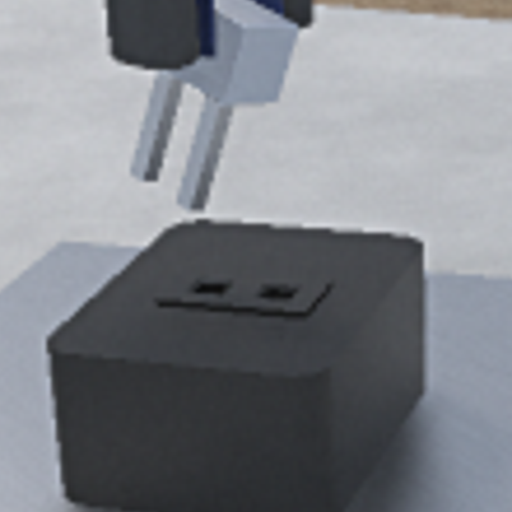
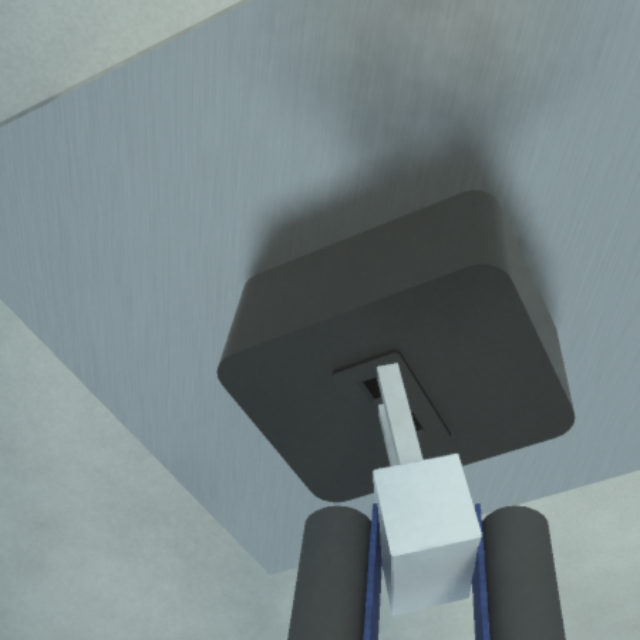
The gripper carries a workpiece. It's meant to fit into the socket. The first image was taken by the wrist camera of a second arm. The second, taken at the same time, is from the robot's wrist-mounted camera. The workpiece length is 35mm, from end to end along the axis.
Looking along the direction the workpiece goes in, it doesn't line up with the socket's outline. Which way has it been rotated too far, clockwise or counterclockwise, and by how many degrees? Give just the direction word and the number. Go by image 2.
clockwise 24
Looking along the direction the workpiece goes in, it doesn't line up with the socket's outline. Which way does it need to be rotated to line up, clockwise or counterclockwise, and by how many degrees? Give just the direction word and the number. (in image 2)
counterclockwise 24
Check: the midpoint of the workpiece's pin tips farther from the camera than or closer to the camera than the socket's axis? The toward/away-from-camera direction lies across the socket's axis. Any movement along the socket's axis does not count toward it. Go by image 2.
Closer
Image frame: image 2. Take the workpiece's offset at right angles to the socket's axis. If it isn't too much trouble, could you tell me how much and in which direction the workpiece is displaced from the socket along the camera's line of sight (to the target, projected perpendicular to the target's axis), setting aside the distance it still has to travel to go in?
17.7 mm toward the camera
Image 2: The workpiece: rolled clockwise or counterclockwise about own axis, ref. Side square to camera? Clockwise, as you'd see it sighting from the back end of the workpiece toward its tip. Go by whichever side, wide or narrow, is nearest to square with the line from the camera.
Clockwise
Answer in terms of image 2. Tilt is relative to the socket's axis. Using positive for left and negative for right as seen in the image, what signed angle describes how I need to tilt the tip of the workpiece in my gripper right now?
-14°
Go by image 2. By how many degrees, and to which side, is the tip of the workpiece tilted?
14° to the left
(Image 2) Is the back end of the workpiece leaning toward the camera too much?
No
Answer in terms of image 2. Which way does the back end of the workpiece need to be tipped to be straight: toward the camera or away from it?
The back end needs to be tipped toward the camera.
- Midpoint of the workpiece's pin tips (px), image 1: [166, 192]
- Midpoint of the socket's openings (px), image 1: [243, 288]
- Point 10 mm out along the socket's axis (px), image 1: [240, 233]
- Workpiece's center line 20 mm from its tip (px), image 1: [197, 82]
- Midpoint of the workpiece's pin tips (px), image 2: [387, 390]
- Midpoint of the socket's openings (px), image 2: [393, 408]
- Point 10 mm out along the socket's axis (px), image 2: [391, 444]
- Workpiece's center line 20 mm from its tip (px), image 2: [412, 491]
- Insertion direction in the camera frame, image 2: [0.00, -0.61, 0.79]
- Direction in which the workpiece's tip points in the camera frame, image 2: [-0.23, -0.76, 0.61]
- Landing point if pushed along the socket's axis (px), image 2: [390, 342]
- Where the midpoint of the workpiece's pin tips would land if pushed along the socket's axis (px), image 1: [171, 265]
